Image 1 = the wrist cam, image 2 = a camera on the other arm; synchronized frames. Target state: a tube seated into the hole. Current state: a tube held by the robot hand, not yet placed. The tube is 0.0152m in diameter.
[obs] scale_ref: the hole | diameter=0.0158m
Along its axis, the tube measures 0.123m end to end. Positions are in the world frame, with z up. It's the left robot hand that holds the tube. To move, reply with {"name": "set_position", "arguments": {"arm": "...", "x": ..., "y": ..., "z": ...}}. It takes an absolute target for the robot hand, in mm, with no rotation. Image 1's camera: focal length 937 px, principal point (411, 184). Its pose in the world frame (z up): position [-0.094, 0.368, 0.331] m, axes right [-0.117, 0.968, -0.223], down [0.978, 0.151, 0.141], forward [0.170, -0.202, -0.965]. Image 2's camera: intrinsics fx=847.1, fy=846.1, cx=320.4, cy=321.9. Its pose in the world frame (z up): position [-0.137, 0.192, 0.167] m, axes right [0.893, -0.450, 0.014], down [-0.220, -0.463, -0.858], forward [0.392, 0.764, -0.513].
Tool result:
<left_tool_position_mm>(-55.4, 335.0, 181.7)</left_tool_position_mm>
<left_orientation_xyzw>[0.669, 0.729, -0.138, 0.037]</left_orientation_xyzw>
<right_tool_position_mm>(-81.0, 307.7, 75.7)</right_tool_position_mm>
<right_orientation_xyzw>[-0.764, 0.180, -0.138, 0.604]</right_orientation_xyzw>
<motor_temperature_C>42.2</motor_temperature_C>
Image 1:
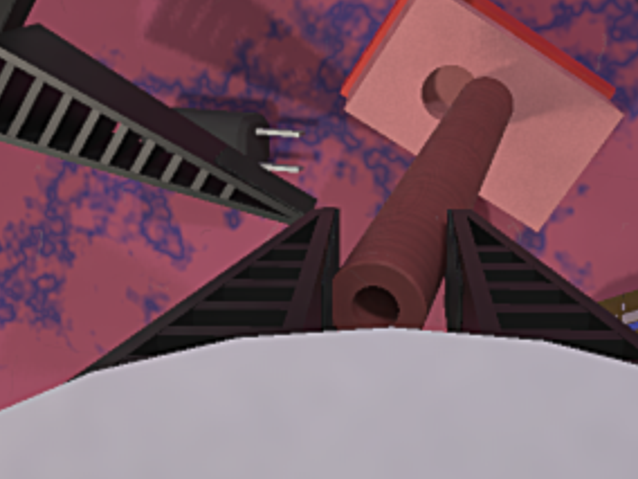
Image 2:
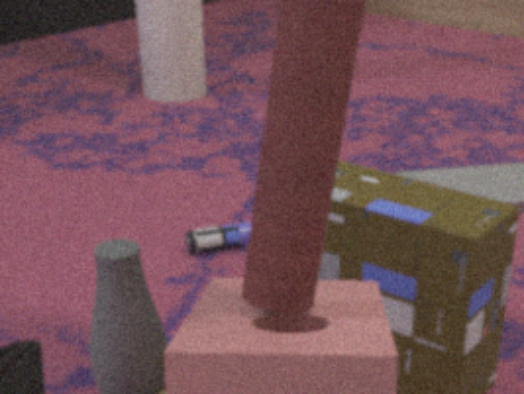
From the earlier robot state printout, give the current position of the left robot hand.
(-55.4, 335.0, 181.7)
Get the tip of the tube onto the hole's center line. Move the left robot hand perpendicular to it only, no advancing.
{"name": "set_position", "arguments": {"arm": "left", "x": -56.6, "y": 325.8, "z": 184.3}}
